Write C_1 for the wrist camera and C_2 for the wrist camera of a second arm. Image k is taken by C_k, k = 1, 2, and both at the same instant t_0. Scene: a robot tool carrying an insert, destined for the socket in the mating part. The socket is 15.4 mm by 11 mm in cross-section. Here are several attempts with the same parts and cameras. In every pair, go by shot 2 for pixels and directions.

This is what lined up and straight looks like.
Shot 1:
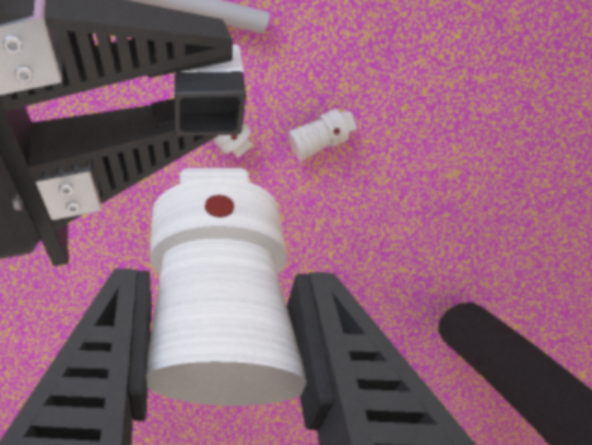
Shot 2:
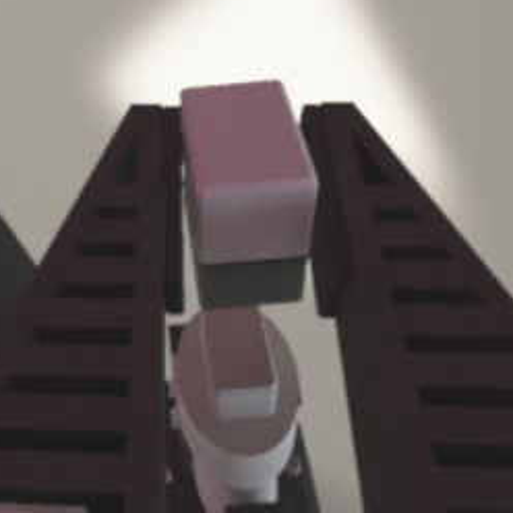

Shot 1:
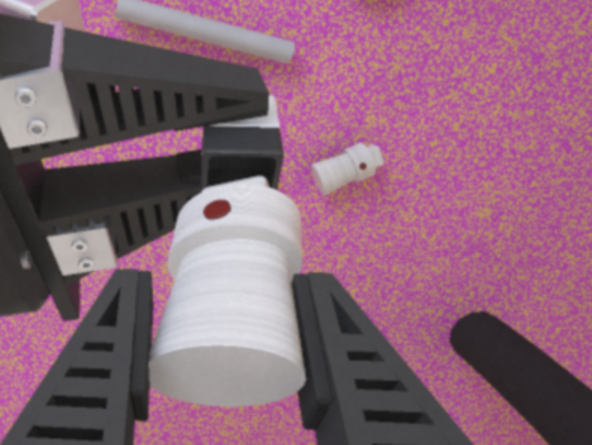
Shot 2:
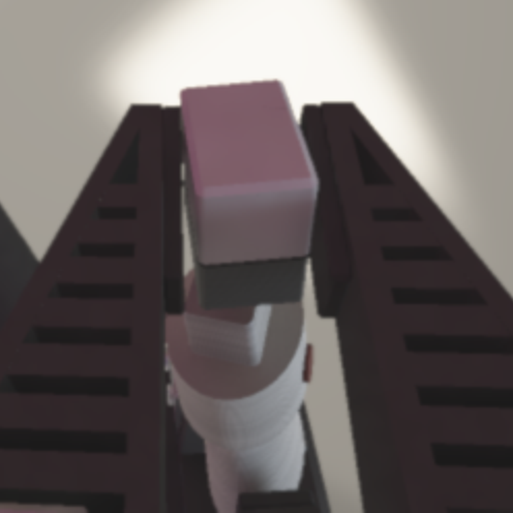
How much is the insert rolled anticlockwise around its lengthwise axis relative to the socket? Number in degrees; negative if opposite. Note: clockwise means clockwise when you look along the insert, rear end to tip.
22
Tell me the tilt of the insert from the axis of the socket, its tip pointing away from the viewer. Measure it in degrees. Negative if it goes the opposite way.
5

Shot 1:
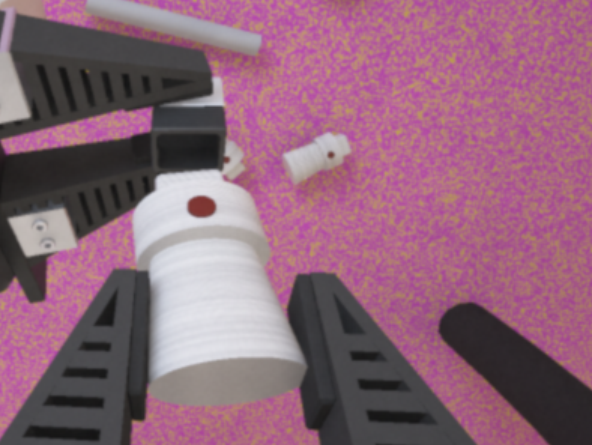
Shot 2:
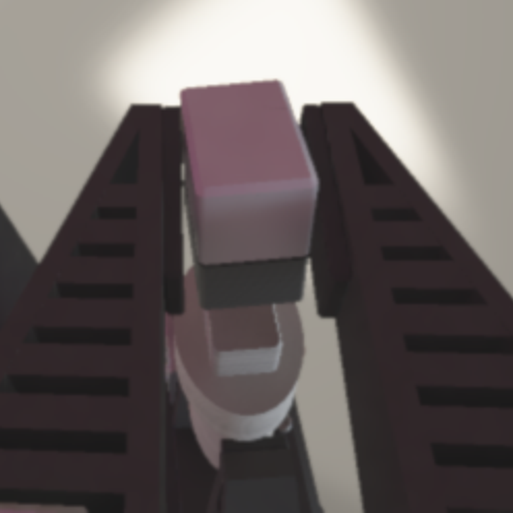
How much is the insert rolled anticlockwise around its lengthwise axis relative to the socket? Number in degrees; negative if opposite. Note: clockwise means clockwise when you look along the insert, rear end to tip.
0
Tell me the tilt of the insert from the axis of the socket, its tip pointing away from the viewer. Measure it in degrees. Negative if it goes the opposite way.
-8

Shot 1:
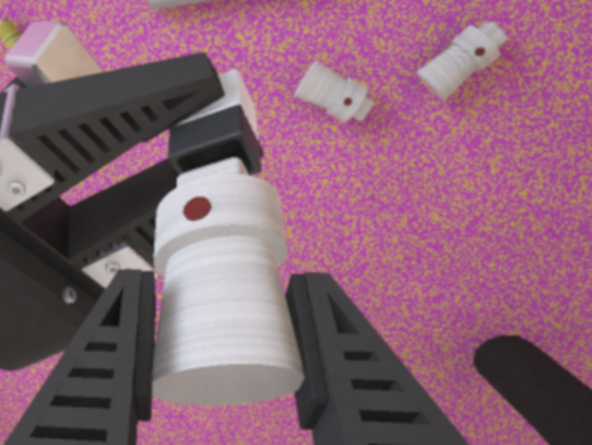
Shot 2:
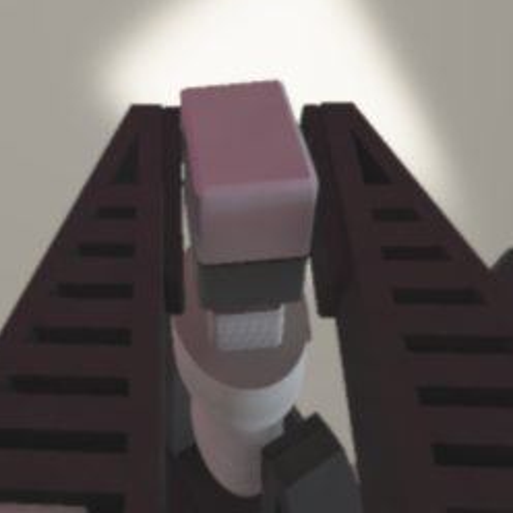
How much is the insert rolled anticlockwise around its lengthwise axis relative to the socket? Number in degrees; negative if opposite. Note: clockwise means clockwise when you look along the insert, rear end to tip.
0
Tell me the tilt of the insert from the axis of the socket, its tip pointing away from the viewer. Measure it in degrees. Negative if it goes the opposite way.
0

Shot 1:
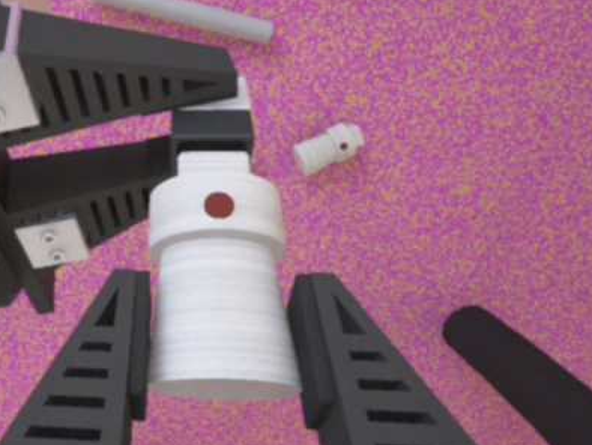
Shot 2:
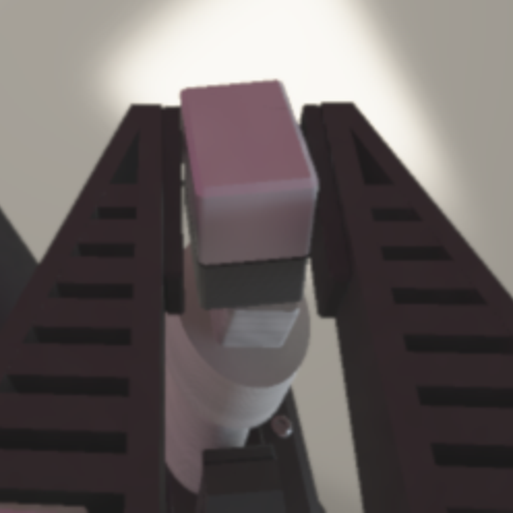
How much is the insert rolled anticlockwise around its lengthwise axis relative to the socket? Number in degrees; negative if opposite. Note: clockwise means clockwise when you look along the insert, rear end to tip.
0

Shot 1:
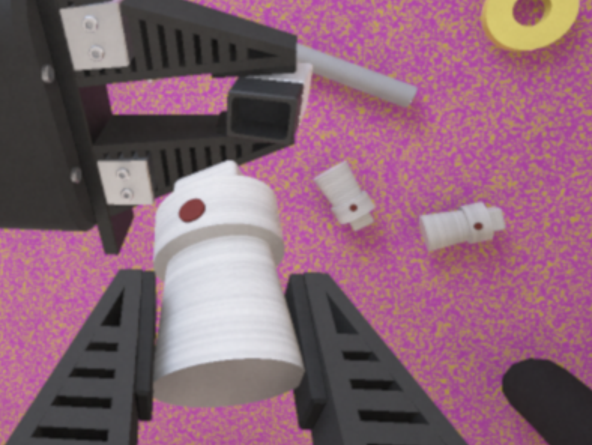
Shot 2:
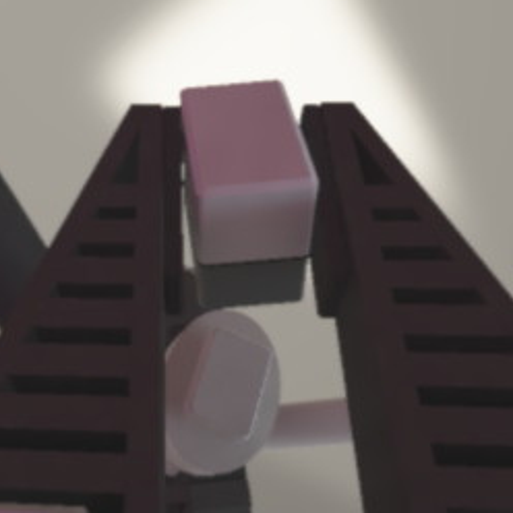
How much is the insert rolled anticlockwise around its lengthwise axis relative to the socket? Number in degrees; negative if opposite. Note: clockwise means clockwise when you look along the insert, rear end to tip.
26
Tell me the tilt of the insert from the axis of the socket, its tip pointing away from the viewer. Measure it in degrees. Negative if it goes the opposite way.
-18
